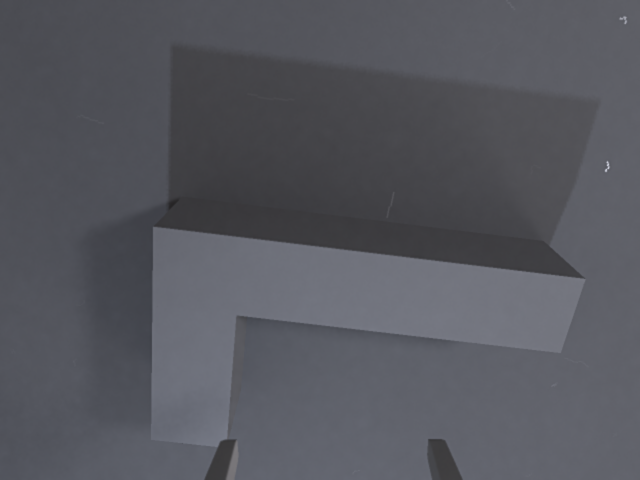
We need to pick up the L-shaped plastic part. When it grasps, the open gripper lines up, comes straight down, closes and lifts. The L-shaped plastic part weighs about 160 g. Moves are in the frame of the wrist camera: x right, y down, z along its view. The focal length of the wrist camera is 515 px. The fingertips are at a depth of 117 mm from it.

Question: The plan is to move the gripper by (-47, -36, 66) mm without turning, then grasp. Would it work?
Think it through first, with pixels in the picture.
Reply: Open fingertips: (134, 270) and (255, 269)
Their height above the table: 16 mm
Way in: a finger hits the L-shaped plastic part at (256, 284).
Answer: No.
